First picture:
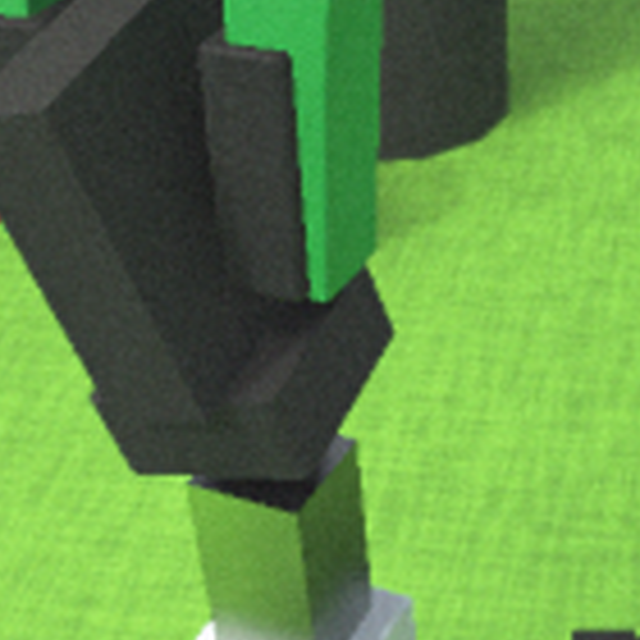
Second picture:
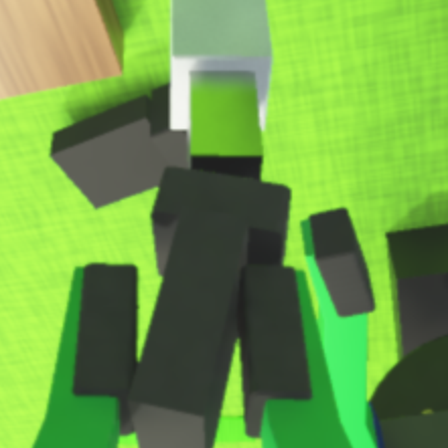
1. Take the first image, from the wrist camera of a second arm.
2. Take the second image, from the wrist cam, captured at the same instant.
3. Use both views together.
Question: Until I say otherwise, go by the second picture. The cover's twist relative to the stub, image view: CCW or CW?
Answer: CCW

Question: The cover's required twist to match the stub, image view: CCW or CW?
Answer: CW

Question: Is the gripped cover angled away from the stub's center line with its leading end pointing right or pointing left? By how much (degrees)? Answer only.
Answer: 14° right

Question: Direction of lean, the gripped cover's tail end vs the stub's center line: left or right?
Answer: Left

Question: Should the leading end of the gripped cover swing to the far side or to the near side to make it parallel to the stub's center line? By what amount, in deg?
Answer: 7° to the far side

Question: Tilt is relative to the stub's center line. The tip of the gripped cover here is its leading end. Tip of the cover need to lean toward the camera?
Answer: No

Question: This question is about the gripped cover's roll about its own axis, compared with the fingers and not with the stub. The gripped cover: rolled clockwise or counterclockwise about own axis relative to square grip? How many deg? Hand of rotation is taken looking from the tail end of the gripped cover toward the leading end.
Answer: 4° counterclockwise

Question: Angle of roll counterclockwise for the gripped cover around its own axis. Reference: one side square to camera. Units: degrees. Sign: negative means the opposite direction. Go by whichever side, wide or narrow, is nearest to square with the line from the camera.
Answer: 8

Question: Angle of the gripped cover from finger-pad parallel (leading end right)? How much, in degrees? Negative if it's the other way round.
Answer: 13

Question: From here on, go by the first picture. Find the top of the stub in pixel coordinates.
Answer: [271, 460]

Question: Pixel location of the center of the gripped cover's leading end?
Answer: [263, 401]

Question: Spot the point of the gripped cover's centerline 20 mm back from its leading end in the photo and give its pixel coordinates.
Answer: [186, 246]

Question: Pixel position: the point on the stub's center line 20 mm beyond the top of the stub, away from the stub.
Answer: [250, 301]

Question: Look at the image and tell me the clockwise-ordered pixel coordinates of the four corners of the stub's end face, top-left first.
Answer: [249, 411], [357, 438], [296, 515], [185, 483]

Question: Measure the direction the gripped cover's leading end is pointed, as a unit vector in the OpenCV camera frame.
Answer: [0.27, 0.70, 0.66]

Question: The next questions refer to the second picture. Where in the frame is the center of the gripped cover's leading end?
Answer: [227, 210]

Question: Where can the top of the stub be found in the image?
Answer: [225, 180]

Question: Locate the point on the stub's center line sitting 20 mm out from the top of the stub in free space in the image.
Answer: [230, 263]

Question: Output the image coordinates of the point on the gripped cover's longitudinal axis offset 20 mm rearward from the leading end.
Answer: [203, 305]

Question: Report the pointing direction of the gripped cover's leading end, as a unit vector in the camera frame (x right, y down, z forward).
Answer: [0.26, -0.77, 0.58]

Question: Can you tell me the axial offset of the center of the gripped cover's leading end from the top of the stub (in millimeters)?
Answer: 7.8

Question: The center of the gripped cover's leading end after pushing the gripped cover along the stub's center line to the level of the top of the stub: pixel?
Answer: [225, 180]

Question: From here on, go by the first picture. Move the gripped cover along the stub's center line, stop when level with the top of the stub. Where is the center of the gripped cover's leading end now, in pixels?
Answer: [271, 460]
